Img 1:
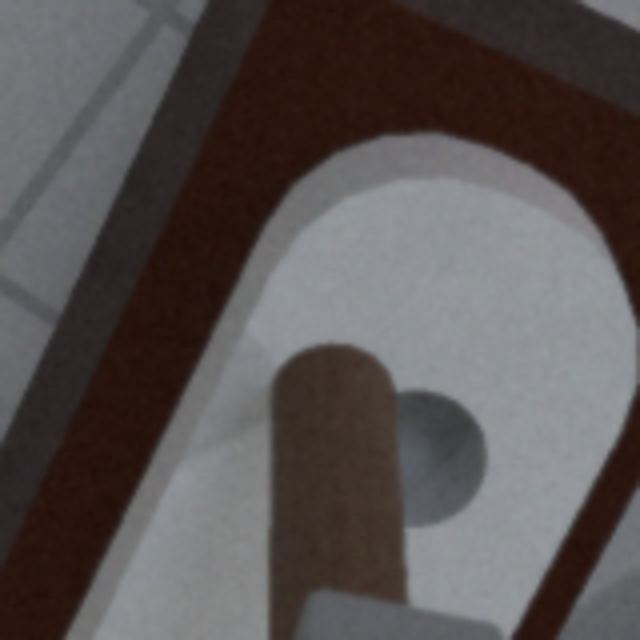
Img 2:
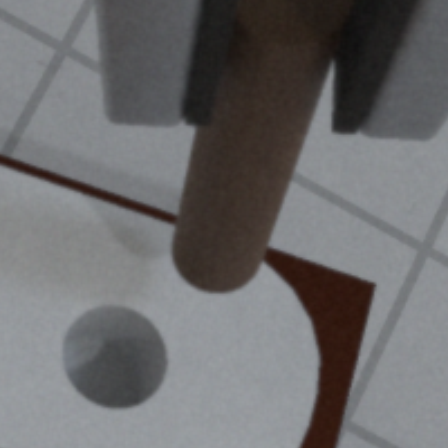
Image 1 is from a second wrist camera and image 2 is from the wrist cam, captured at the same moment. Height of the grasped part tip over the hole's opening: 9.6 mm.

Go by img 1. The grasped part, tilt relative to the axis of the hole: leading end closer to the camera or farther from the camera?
closer

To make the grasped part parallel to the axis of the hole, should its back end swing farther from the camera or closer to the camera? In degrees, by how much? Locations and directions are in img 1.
closer, 11 degrees

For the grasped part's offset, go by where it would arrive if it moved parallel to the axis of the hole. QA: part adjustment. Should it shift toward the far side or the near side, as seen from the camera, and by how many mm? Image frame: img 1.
Far side, 8.7 mm

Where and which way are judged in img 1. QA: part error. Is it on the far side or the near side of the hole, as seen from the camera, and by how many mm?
Near side, 8.7 mm

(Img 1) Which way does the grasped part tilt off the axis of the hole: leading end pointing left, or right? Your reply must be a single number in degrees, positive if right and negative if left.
4
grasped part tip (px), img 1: [332, 398]
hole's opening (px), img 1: [414, 459]
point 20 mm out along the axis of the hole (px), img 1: [438, 575]
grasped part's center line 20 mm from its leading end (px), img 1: [338, 577]
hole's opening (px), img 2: [115, 356]
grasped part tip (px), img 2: [217, 250]
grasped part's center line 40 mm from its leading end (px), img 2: [277, 35]
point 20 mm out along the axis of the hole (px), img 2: [177, 284]
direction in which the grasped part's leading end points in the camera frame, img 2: [0.05, 0.23, 0.97]
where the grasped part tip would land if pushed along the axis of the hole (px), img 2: [185, 286]
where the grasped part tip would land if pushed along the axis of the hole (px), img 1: [325, 348]

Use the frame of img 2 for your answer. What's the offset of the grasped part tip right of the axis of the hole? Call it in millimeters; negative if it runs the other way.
6.8

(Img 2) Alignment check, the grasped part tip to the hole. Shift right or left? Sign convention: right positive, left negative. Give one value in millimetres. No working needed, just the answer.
-6.8

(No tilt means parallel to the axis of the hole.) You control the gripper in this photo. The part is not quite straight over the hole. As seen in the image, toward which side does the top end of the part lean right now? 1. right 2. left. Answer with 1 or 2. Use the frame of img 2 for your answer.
2

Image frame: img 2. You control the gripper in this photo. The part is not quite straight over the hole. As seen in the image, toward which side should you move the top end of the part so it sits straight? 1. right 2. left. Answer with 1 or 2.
1

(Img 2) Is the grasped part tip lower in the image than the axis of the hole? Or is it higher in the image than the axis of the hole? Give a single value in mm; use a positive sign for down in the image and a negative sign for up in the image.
-7.0

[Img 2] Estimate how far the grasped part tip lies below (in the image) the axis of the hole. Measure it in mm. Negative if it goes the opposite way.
-7.0
